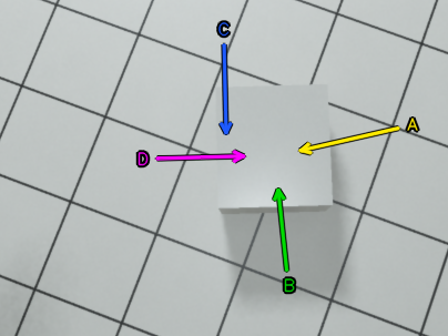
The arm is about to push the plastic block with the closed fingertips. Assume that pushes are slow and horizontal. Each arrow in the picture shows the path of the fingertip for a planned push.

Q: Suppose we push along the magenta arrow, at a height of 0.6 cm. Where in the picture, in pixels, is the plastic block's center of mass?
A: (272, 151)

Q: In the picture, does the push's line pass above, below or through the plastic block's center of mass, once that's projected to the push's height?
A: Through it

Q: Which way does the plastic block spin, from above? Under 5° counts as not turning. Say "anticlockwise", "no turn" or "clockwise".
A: no turn
